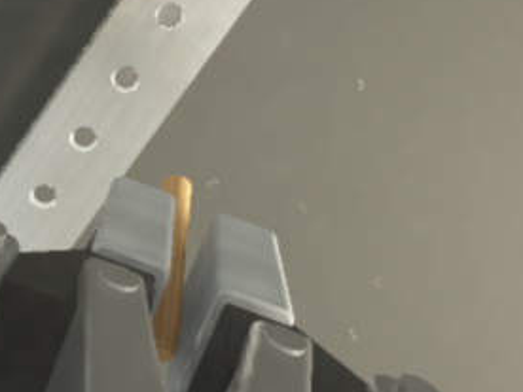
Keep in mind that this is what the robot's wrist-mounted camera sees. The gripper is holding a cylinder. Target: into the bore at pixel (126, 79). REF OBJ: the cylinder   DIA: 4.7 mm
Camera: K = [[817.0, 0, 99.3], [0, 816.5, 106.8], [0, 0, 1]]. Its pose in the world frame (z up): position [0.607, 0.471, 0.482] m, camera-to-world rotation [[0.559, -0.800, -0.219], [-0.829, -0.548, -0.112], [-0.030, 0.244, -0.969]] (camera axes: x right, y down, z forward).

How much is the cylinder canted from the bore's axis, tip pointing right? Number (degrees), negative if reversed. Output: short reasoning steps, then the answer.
Tip at [176, 182]
30 mm back along its center line: [161, 341]
If it were straight, that would be at [190, 261]
The difference has a component of 25.0 px left
At about 7.62 px/mm, that's 25.0 / 7.62 = 3.3 mm
Its rear end leans asin(3.3 / 30) = 6° that way, so its tip points right
Answer: 6
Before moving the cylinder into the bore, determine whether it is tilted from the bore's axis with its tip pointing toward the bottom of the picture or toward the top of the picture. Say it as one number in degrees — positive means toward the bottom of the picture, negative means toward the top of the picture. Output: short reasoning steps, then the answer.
Tip at [176, 182]
30 mm back along its center line: [161, 341]
If it were straight, that would be at [190, 261]
The difference has a component of 92.9 px toward the bottom of the picture
At about 6.92 px/mm, that's 92.9 / 6.92 = 13.4 mm
Its rear end leans asin(13.4 / 30) = 27° that way, so its tip points toward the top of the picture
Answer: -27
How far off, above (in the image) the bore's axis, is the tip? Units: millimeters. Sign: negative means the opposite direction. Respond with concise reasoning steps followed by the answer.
Tip at [176, 182], bore at [126, 79]
Gap along the axis ≈ 60.7 mm
Pushed straight in, it lands at [160, 96]
Its miss has a component of 16.6 px toward the bottom of the picture
Scale that way ≈ 4.15 px/mm
Offset = 16.6 / 4.15 = 4.0 mm
Answer: -4.0
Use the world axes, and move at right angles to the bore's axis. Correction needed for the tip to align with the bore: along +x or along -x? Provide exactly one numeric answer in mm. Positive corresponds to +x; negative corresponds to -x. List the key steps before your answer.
Move right ≈ -8.2 mm, along [0.56, -0.83, 0.00]
Move toward the bottom of the picture ≈ -4.0 mm, along [-0.83, -0.56, 0.00]
x: -8.2 × 0.56 + -4.0 × -0.83 = -1.3 mm
Answer: -1.3
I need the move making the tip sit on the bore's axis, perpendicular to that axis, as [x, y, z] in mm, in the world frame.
[-1.3, 9.0, 0.0]
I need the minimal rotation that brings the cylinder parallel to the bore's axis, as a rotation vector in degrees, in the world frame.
[-9, 26, 0]
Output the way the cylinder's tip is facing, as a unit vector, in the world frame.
[0.43, 0.16, -0.89]
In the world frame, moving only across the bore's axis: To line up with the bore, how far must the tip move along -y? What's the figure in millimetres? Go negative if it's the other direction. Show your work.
Move right ≈ -8.2 mm, along [0.56, -0.83, 0.00]
Move toward the bottom of the picture ≈ -4.0 mm, along [-0.83, -0.56, 0.00]
y: -8.2 × -0.83 + -4.0 × -0.56 = 9.0 mm
Answer: -9.0
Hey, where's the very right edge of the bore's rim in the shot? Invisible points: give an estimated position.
[138, 79]
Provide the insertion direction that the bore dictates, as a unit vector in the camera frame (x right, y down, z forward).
[0.03, -0.24, 0.97]
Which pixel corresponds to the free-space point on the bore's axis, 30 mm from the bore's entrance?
[126, 111]
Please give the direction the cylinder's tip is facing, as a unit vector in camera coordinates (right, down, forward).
[0.14, -0.65, 0.75]
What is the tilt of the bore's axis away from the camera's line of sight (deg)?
12°
